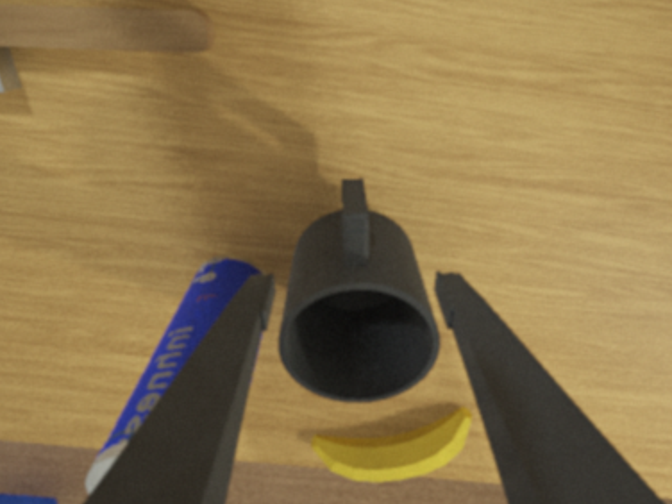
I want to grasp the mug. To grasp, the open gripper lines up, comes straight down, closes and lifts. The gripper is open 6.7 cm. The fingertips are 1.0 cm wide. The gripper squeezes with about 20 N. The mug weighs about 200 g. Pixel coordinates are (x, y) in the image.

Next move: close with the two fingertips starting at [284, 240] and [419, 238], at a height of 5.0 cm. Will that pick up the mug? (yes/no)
yes
